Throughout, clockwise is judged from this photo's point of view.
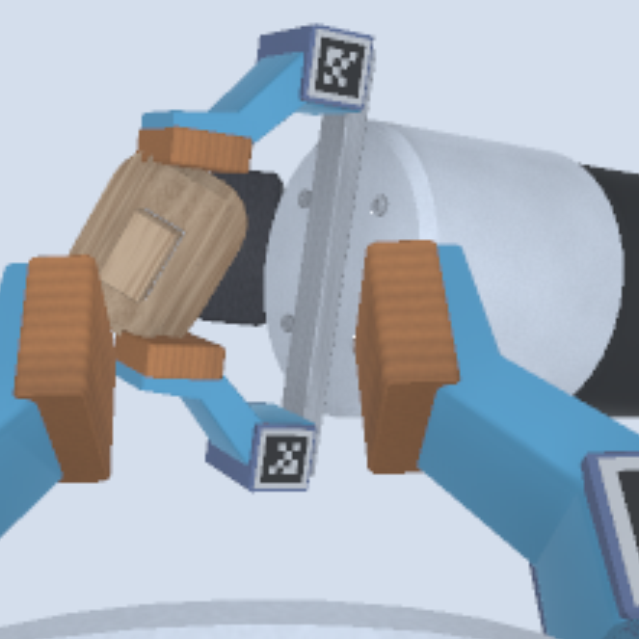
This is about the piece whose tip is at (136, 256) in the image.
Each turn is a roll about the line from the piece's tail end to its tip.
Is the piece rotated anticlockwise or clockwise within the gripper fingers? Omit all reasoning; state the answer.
clockwise
